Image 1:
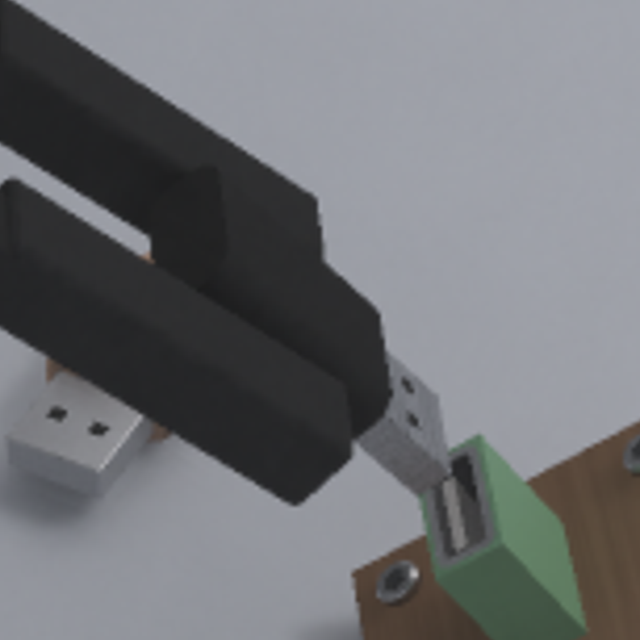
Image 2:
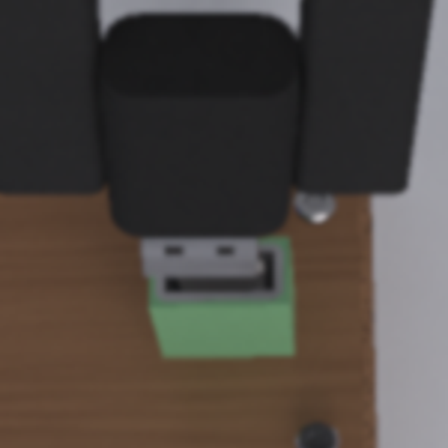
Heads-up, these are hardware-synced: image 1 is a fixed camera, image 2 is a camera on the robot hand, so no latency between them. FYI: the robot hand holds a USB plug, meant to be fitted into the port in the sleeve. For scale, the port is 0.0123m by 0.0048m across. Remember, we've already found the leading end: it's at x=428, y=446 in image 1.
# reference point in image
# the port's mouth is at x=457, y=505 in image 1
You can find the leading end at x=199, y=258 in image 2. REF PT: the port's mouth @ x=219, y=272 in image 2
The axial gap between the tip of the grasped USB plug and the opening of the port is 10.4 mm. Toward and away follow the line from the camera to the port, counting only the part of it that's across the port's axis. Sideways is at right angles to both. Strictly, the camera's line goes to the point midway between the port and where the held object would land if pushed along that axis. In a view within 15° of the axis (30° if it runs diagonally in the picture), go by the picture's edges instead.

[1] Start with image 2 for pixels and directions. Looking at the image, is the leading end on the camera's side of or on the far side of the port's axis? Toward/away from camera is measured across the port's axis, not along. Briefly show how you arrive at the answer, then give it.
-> Image 2: leading end at x=199, y=258, port at x=219, y=272
Image 1: leading end at x=428, y=446, port at x=457, y=505
Let g be the gap along the axis, d the offset away from image 2's camera, and s the offset to the right in image 2
s ≈ -1.9 mm
In image 2 it looks 1.8 mm out along the axis: 0.38 g + 0.93 d + 0.01 s = 1.8
In image 1 it looks 6.2 mm out along the axis: 0.74 g + 0.14 d + 0.65 s = 6.2
Solving: g = 10.5 mm, d = -2.3 mm
Answer: camera's side
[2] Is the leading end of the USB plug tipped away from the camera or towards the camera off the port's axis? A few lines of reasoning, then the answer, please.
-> If it were straight, the USB plug would be seen about 23° from end-on
It's seen about 29° from end-on
Its tail end leans 29 - 23 = 6° away from the camera, so its leading end points towards the camera
Answer: towards
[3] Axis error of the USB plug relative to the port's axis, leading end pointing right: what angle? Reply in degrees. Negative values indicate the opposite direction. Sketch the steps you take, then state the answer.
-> Leading end at x=199, y=258
30 mm back along its center line: x=199, y=99
If it were straight, that would be at x=173, y=132
The difference has a component of 31.8 px right
At about 11.06 px/mm, that's 31.8 / 11.06 = 2.9 mm
Its tail end leans asin(2.9 / 30) = 6° that way, so its leading end points left
Answer: -6
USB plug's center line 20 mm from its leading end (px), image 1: x=300, y=333
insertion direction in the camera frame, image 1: [0.54, 0.60, 0.59]
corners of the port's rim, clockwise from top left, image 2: x=164, y=253, x=275, y=251, x=275, y=291, x=163, y=293
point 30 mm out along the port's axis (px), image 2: x=198, y=155
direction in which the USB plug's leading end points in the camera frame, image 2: [0.00, 0.45, 0.89]
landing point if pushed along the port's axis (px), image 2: x=206, y=294
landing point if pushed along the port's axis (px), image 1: x=481, y=504
